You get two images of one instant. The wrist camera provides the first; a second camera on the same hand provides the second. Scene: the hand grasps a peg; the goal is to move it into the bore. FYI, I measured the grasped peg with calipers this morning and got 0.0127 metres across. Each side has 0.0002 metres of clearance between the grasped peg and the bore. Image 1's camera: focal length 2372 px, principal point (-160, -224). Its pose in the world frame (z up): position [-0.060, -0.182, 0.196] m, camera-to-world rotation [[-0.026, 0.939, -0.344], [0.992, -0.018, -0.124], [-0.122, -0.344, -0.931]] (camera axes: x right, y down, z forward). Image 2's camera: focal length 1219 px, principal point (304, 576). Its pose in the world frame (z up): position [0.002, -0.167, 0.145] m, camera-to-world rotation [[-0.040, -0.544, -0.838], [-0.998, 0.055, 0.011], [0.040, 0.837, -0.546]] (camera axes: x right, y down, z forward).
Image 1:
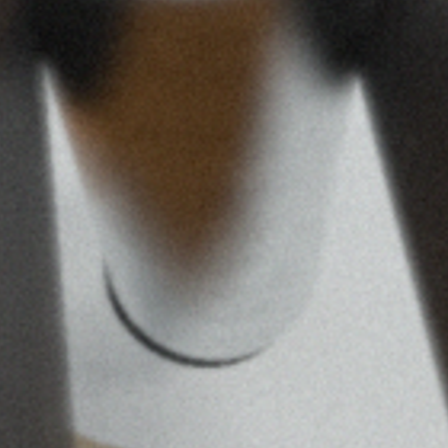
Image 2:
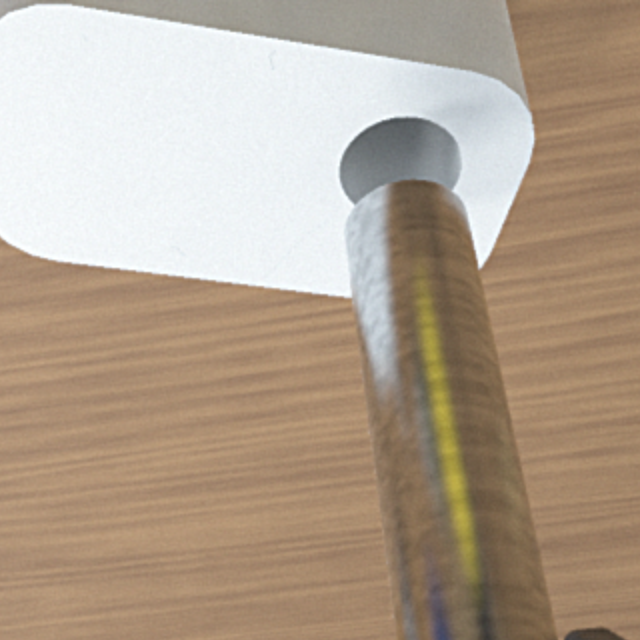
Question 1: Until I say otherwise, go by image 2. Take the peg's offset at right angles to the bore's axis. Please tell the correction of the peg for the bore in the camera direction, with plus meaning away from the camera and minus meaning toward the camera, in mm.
+0.9 mm
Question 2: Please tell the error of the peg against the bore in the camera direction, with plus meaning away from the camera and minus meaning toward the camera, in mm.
-0.9 mm
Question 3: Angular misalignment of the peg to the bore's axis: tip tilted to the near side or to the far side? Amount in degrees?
1 deg to the near side
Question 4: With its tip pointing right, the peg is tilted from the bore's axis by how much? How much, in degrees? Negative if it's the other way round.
-2
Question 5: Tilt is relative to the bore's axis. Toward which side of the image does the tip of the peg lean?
Left
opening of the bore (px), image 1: (203, 264)
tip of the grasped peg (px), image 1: (212, 253)
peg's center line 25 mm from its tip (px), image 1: (207, 171)
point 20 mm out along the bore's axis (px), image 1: (210, 211)
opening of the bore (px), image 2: (400, 169)
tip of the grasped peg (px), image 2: (406, 230)
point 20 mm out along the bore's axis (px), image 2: (417, 303)
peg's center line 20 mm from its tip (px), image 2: (431, 379)
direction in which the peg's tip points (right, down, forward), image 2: [-0.07, -0.84, 0.54]
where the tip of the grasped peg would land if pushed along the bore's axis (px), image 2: (397, 162)
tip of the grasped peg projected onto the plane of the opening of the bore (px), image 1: (208, 278)
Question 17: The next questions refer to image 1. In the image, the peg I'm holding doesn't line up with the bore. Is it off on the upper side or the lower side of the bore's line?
lower
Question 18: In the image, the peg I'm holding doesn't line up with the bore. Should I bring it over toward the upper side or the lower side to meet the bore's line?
upper
